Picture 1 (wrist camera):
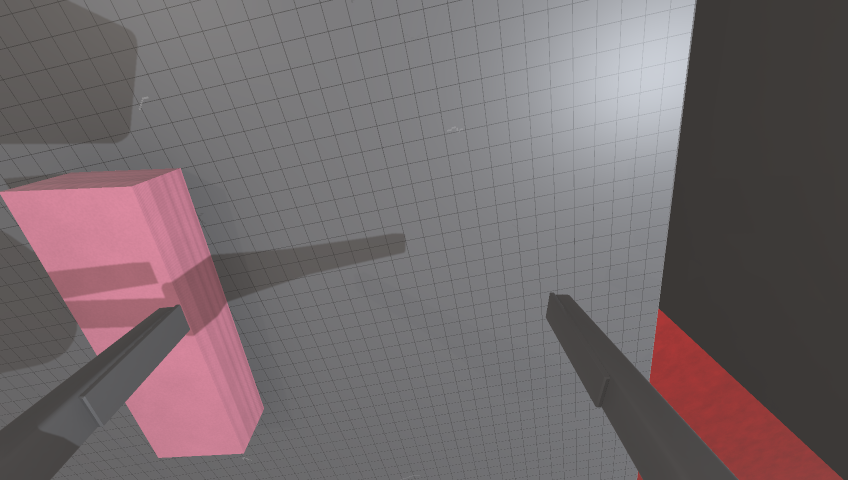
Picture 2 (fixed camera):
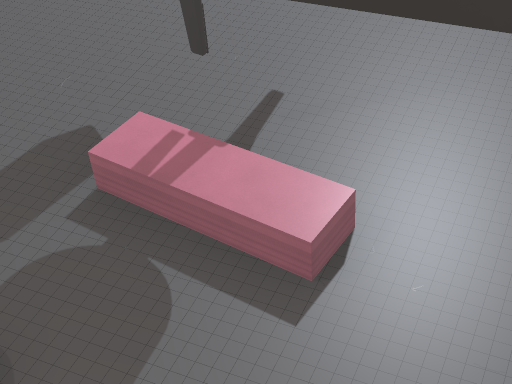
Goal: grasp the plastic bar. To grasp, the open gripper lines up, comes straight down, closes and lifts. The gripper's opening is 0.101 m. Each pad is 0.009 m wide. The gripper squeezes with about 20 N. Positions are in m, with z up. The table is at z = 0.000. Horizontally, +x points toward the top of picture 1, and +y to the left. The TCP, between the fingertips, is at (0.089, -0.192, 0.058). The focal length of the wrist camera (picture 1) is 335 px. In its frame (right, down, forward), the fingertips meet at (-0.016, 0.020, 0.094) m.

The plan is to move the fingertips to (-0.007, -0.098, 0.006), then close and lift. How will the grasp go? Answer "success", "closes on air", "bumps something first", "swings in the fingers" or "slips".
success

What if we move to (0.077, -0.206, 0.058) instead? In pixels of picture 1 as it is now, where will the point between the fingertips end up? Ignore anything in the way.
(418, 343)
